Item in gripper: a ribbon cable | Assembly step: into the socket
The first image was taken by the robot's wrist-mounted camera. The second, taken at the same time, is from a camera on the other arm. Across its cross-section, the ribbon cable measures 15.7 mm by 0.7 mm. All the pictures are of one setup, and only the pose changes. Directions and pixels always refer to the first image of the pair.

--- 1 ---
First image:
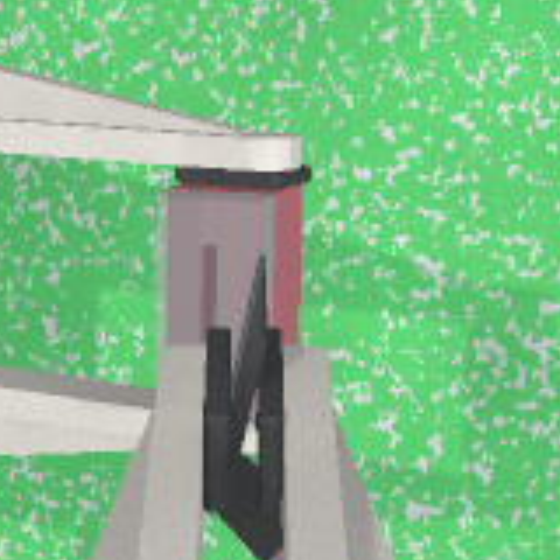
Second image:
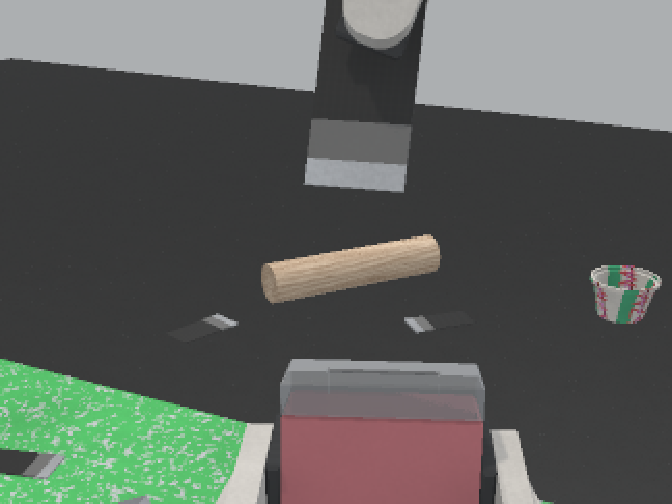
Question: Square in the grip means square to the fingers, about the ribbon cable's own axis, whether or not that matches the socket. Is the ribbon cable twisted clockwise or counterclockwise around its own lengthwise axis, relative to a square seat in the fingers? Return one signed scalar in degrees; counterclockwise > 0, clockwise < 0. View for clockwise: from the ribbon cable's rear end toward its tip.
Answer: -12
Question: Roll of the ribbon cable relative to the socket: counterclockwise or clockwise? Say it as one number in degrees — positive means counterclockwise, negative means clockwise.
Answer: -12
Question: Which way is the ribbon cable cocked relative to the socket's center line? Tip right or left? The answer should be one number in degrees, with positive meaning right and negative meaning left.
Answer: -14
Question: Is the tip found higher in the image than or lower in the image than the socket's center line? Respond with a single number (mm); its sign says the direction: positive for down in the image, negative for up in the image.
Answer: -5.2

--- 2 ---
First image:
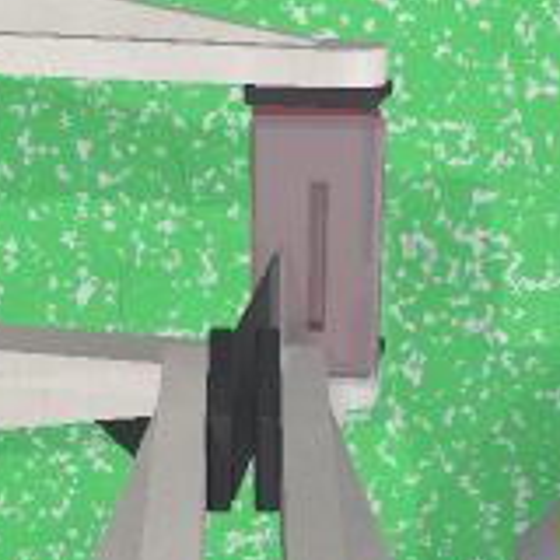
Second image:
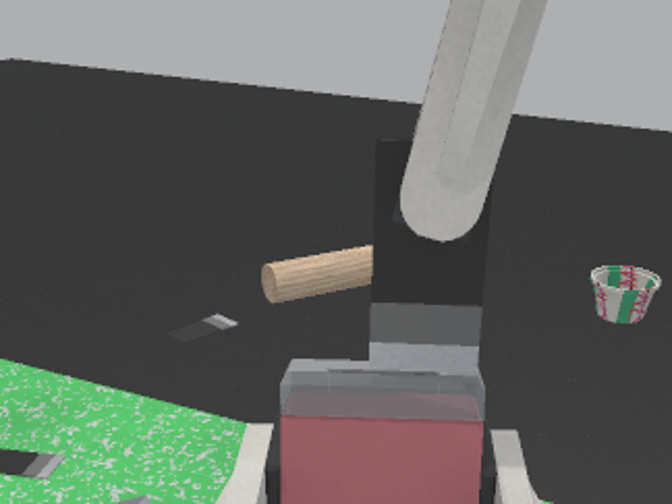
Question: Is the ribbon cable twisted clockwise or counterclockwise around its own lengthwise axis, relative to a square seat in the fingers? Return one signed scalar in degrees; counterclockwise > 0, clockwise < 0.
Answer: 0
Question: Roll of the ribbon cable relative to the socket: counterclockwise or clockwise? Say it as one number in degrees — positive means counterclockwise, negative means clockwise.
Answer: 0
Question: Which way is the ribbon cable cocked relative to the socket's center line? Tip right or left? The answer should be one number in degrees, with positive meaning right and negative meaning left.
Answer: 9
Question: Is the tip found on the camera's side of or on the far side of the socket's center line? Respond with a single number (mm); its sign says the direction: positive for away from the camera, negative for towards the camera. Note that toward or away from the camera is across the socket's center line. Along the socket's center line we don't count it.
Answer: 5.2

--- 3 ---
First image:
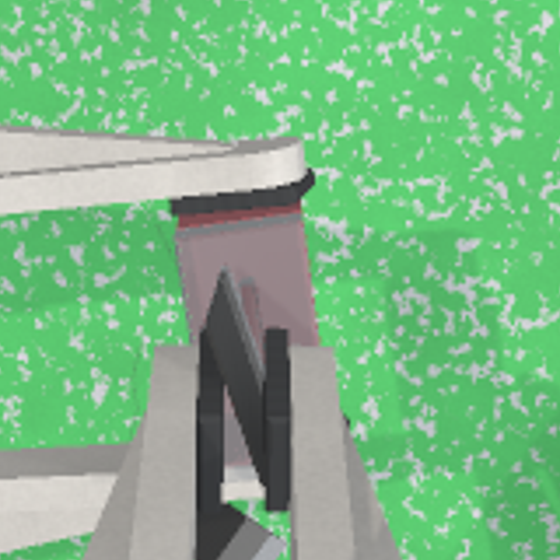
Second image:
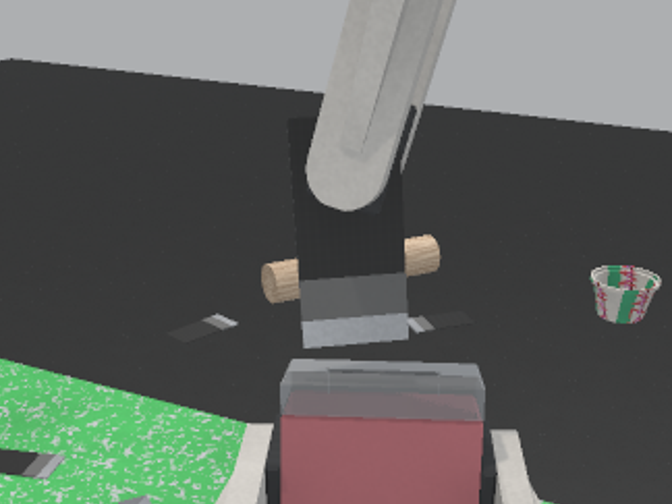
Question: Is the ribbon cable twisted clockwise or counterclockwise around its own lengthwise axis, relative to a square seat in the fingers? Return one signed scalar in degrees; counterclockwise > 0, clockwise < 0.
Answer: 20
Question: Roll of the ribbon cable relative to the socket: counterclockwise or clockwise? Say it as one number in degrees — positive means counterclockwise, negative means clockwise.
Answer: 11
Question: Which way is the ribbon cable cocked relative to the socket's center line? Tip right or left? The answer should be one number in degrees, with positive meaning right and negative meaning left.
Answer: 2
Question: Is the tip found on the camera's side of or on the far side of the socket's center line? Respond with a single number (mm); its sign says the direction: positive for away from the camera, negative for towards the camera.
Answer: -4.1

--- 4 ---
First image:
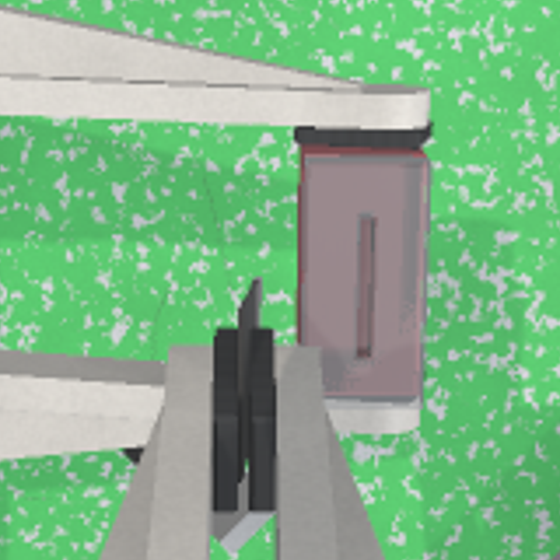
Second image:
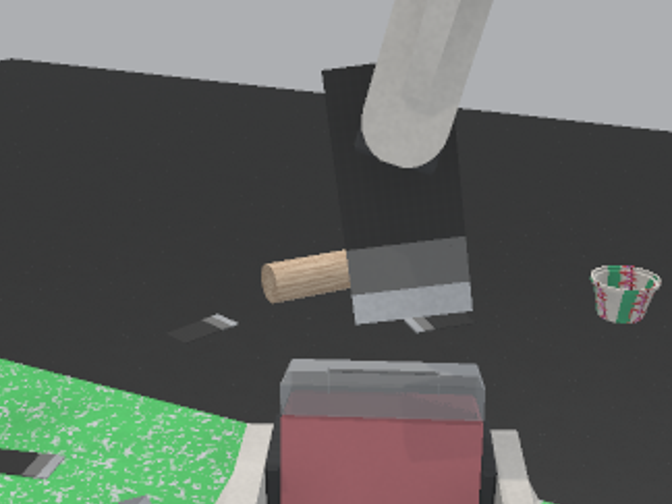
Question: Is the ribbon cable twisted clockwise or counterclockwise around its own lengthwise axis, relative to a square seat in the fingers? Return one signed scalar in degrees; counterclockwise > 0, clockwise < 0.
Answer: 0
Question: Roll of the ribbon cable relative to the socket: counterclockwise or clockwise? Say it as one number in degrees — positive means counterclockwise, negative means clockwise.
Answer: 0
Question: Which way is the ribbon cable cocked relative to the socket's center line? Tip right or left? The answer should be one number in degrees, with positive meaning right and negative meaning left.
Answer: 3
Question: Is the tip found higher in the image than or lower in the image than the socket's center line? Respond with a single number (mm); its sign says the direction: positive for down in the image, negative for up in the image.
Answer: 3.8
